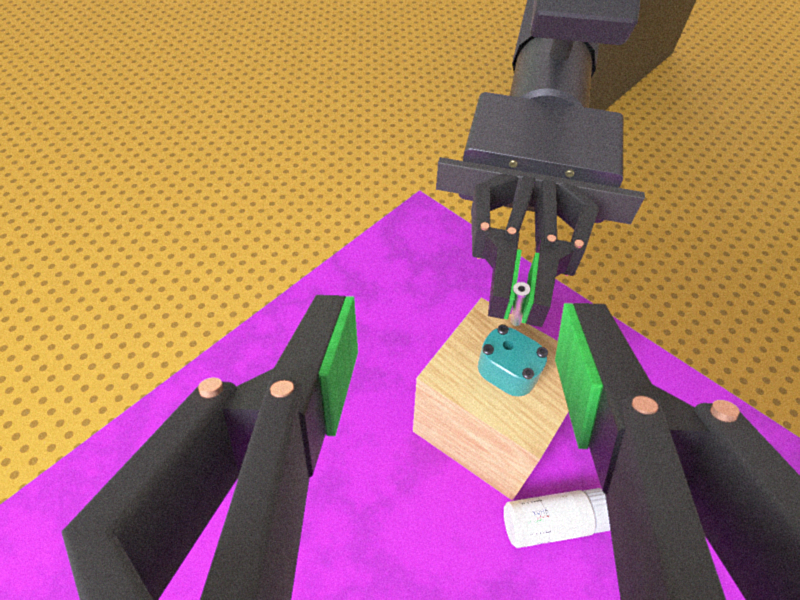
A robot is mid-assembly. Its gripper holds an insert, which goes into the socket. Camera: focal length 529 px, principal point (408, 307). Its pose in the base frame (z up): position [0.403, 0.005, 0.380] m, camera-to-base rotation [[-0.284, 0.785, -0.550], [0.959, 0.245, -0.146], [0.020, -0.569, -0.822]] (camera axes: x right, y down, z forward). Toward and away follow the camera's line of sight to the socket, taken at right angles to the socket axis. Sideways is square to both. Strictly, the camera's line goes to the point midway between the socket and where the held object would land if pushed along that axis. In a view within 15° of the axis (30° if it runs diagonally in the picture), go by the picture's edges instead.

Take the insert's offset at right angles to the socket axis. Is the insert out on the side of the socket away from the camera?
Yes
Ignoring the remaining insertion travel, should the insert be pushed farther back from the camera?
No.
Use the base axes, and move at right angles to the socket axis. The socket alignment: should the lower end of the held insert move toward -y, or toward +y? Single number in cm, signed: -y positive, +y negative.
+0.01
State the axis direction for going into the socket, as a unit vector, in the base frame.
[0.00, 0.00, -1.00]
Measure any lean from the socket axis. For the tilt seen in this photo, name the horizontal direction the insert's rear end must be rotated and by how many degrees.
Right, 5°
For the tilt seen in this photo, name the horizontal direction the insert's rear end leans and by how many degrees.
Left, 5°
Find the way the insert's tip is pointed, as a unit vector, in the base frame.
[-0.02, 0.09, -1.00]
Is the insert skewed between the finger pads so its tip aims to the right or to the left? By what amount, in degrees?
5° right
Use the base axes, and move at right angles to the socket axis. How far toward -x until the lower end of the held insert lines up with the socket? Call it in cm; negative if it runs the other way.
-0.31
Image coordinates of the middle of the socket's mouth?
(508, 345)
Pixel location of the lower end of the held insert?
(516, 321)
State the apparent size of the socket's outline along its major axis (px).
12
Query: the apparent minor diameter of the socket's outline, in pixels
9
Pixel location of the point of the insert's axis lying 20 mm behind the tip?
(519, 300)
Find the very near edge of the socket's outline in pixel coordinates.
(506, 349)
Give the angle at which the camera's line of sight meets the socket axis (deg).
33
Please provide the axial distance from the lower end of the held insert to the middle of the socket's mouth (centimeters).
2.17
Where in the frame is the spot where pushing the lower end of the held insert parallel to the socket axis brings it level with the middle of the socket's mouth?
(509, 341)
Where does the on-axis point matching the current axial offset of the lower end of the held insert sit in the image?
(515, 325)
